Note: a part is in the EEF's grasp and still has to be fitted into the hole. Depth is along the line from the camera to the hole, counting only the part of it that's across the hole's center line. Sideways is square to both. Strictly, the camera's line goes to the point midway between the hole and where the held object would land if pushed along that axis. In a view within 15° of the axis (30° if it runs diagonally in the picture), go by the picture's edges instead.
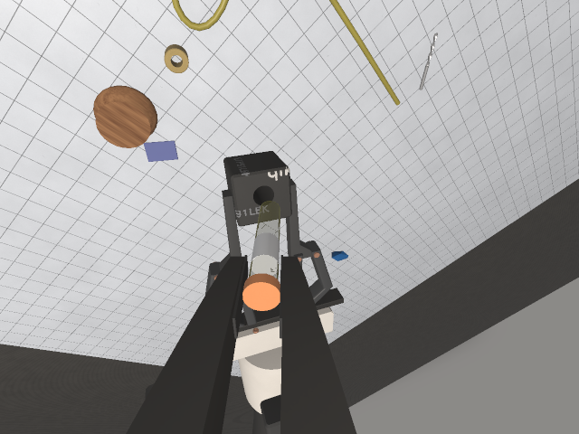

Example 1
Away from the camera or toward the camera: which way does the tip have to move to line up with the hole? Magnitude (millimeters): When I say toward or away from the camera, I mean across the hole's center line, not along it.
Toward, 5.6 mm

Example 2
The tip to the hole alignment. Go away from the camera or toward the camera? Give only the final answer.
Toward

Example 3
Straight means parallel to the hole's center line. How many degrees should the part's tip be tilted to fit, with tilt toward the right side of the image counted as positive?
-16°

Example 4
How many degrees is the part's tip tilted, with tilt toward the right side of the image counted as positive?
16°
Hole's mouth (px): (263, 195)
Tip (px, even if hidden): (270, 209)
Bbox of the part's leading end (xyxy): [260, 201, 279, 217]
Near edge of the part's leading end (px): (266, 201)
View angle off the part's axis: 28°
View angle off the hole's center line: 27°
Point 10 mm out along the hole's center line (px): (267, 202)
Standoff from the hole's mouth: 9.5 mm
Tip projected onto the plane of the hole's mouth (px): (266, 203)
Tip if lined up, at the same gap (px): (267, 201)
